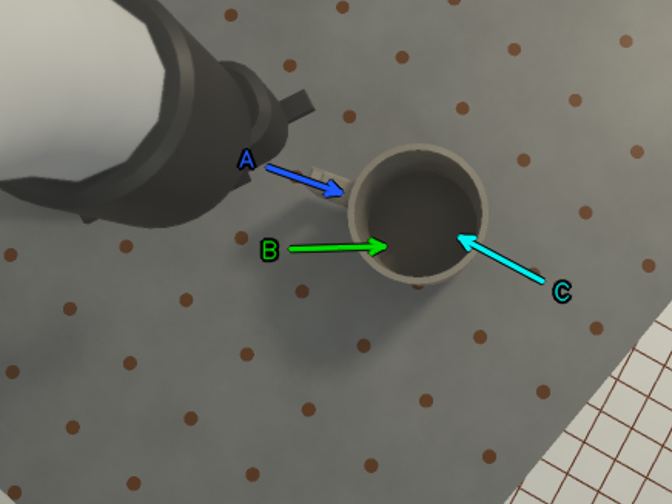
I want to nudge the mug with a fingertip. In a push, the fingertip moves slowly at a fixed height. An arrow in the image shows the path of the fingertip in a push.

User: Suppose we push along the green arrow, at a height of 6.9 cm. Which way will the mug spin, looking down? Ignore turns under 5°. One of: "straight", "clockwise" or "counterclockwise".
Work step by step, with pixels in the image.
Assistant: The push goes from (291, 249) to (383, 246).
In the image, it goes mostly right.
The center of mass is at (411, 217). Projected to the push's height, it's at (408, 212).
The push's line passes below the center of mass.
Pushing right, below the center of mass, turns it counterclockwise.
Answer: counterclockwise
